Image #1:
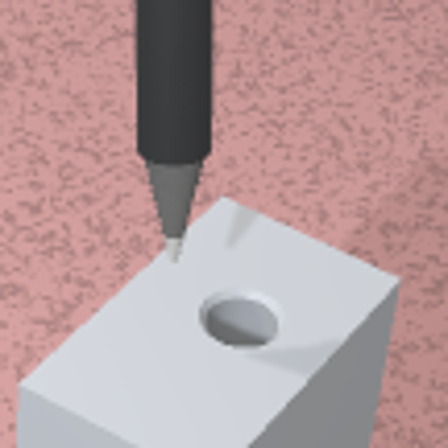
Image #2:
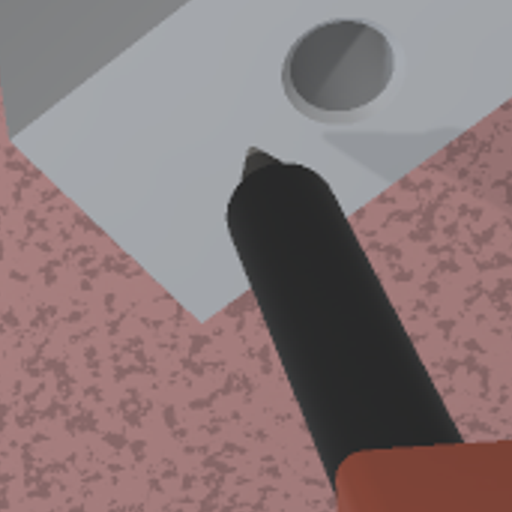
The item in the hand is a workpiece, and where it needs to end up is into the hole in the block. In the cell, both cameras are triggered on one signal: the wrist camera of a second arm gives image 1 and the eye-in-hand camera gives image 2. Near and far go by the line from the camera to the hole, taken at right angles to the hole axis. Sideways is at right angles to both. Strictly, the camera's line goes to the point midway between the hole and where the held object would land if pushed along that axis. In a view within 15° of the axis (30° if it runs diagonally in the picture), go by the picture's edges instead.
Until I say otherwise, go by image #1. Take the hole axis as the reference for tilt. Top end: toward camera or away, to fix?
toward

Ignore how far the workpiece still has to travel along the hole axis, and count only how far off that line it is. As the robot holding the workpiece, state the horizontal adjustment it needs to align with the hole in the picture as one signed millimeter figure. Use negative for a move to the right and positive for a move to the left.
-8.1 mm

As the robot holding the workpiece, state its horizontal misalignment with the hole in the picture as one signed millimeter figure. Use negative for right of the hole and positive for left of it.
+8.1 mm

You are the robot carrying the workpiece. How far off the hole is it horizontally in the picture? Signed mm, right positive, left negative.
-8.1 mm

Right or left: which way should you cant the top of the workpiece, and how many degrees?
Right, 5 degrees

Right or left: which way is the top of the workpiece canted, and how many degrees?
Left, 5 degrees

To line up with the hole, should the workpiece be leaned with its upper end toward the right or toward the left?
Its upper end should be leaned toward the right.

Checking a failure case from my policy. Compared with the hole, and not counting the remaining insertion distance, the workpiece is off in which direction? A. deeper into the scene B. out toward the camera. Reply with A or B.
B
